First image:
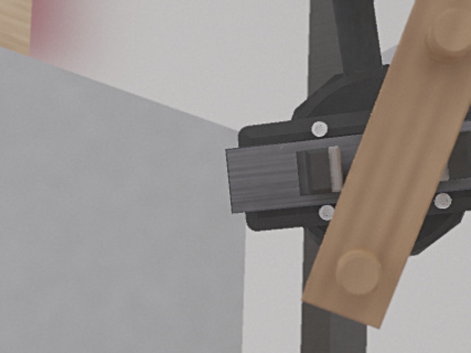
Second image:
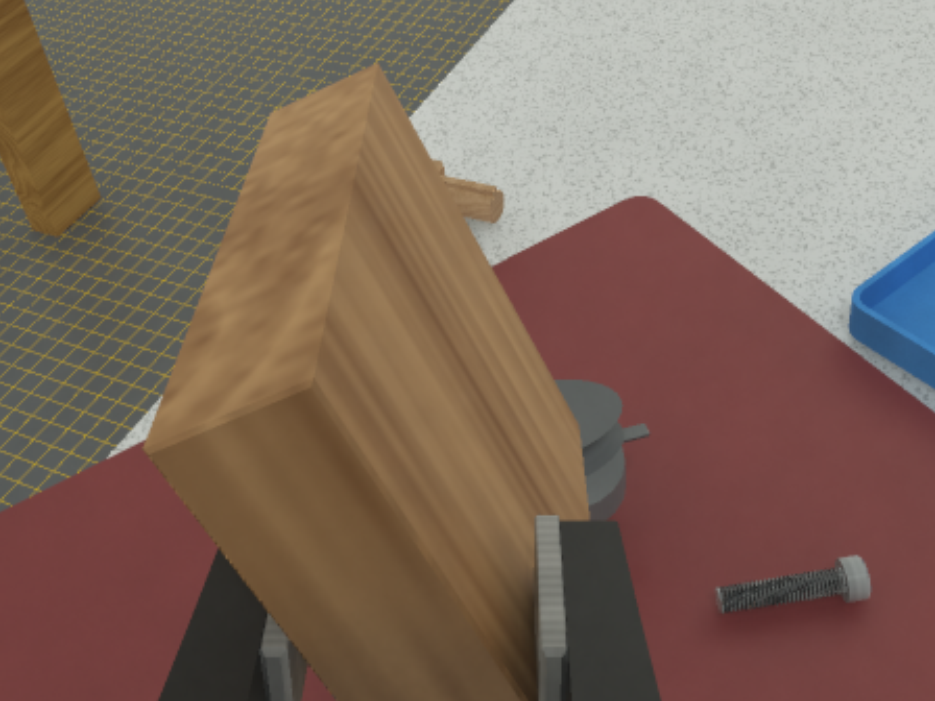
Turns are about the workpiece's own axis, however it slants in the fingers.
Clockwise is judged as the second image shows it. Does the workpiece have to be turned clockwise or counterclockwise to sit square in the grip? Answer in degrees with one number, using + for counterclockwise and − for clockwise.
-26
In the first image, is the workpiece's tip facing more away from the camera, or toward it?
Toward
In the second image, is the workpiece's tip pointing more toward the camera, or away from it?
Away
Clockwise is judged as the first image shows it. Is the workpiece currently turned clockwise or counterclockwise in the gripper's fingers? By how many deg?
26 degrees clockwise
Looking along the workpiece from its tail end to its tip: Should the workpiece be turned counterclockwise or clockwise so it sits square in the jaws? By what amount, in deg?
26 degrees clockwise
